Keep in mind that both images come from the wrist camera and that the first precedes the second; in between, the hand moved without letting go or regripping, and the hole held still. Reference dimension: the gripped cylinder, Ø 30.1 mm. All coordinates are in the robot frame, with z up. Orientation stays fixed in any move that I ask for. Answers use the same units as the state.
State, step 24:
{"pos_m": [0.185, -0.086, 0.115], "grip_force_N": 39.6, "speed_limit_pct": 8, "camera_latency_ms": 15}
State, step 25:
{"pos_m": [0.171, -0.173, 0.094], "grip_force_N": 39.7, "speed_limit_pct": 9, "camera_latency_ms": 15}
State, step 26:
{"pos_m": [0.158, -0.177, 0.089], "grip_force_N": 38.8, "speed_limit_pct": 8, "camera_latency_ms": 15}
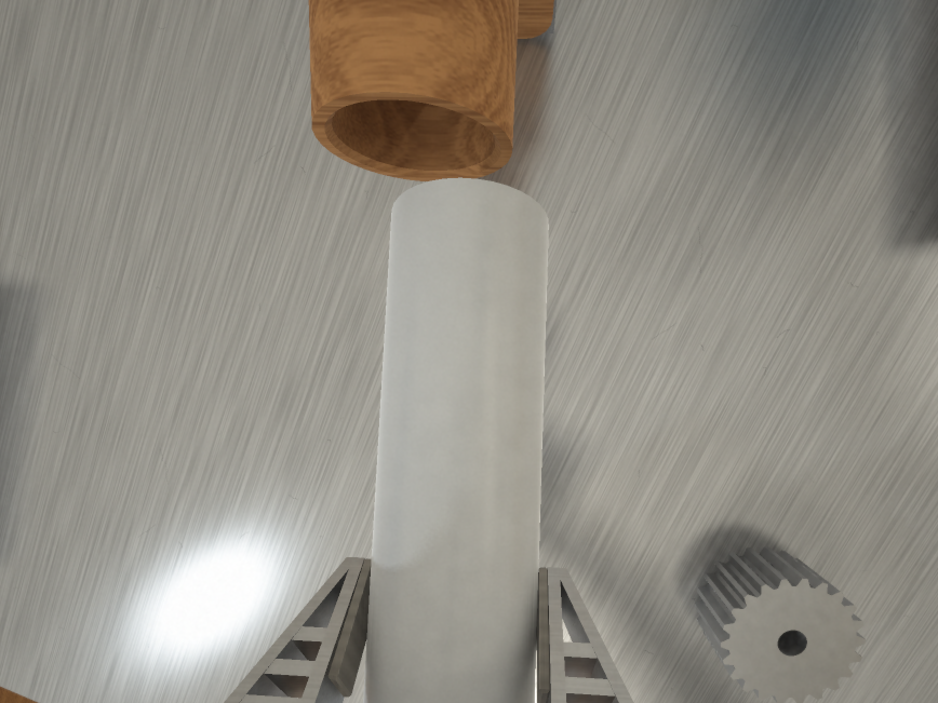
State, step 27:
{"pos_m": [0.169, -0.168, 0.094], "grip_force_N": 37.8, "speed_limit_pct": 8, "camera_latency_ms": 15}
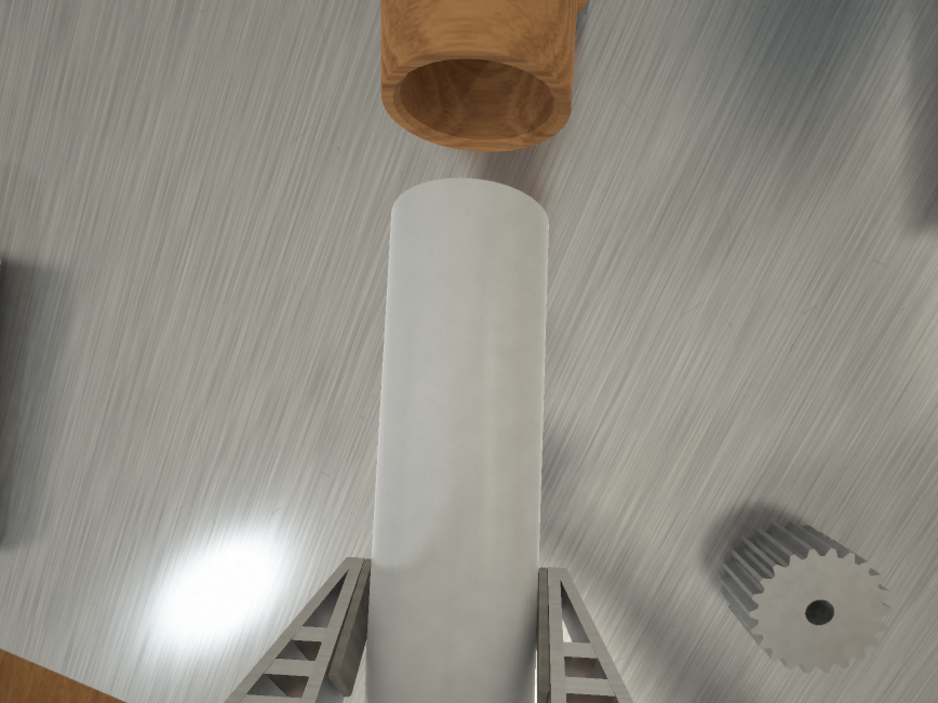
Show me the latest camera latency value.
15 ms
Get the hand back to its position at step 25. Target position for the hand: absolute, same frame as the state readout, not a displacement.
[0.171, -0.173, 0.094]
